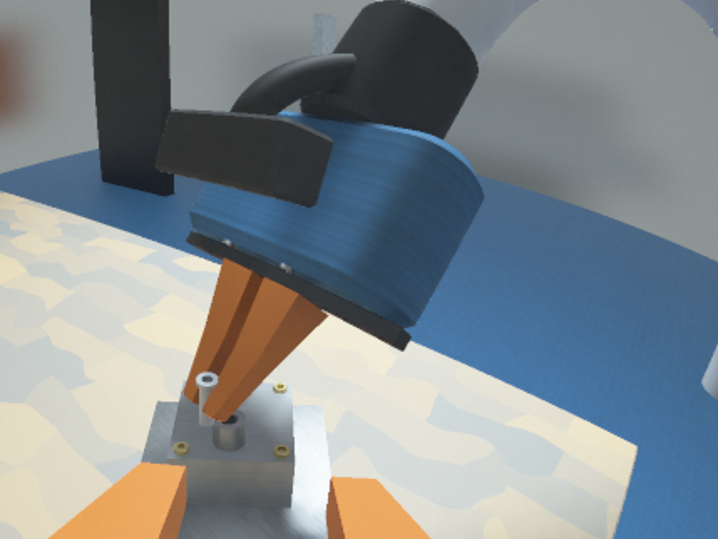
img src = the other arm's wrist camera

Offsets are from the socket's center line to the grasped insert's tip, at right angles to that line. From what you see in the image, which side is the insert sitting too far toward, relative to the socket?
The left
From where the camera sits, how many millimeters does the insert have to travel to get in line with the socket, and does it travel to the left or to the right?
9.0 mm, to the right
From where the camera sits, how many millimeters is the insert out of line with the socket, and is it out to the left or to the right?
9.0 mm, to the left
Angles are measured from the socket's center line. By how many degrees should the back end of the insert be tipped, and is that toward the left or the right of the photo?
3°, toward the left.
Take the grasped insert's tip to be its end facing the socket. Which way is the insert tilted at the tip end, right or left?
Left
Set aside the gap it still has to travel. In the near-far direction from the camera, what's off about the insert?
It's too near the camera.
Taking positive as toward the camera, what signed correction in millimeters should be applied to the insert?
-3.2 mm
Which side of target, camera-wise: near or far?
Near.
